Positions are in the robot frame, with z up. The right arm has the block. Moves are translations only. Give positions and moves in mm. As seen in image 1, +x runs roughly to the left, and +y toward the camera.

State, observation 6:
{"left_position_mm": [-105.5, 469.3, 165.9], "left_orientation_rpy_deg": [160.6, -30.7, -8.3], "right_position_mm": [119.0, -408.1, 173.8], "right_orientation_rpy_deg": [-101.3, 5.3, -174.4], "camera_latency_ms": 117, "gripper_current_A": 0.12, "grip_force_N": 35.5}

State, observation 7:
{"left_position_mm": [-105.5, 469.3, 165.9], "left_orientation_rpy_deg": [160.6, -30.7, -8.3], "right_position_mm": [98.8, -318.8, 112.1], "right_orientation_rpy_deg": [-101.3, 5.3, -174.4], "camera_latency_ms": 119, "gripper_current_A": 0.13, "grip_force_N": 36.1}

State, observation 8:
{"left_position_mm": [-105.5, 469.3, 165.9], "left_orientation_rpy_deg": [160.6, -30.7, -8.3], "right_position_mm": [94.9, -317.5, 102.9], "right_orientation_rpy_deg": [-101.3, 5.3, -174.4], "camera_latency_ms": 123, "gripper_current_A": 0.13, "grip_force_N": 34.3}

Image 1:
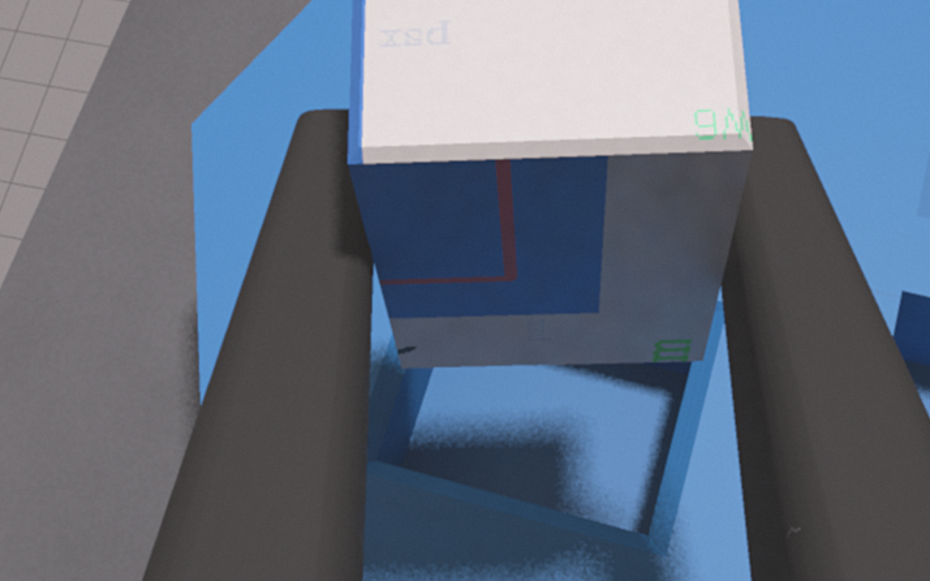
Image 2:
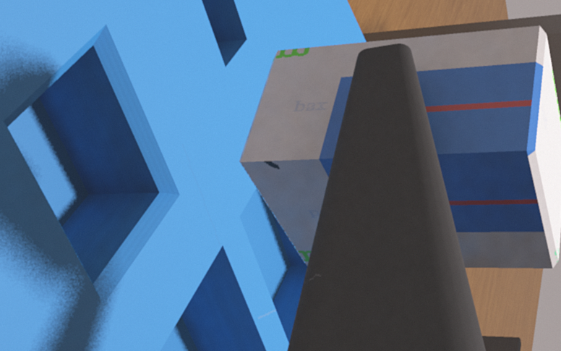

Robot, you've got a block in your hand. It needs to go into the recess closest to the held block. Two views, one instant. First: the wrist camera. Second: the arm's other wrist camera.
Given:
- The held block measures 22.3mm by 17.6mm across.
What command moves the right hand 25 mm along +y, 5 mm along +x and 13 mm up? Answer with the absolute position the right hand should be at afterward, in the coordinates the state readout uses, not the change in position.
[99.9, -292.5, 115.9]
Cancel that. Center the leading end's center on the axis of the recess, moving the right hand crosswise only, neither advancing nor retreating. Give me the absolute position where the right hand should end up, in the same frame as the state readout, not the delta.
[95.9, -317.7, 102.9]
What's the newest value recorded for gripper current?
0.13 A
